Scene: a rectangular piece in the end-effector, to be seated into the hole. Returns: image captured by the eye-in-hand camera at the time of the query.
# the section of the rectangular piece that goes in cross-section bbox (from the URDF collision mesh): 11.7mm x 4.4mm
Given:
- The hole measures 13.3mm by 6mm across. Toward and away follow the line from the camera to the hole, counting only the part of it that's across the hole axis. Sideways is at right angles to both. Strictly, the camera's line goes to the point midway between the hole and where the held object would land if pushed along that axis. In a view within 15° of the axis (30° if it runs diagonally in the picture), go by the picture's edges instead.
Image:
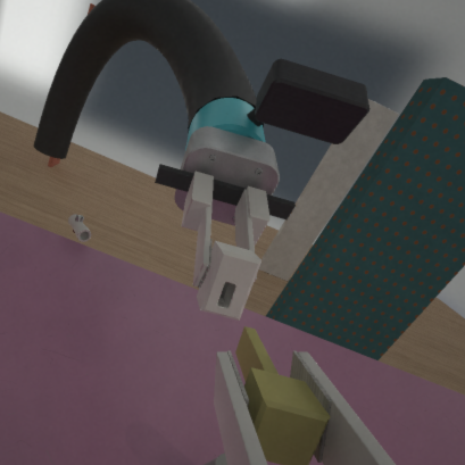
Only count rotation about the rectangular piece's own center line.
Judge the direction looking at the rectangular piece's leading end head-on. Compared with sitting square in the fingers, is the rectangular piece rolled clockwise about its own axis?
no
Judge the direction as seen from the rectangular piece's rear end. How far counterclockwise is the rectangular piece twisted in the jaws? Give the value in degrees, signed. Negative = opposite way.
-14
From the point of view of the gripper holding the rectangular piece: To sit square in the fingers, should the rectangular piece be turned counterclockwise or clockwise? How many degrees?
14 degrees counterclockwise
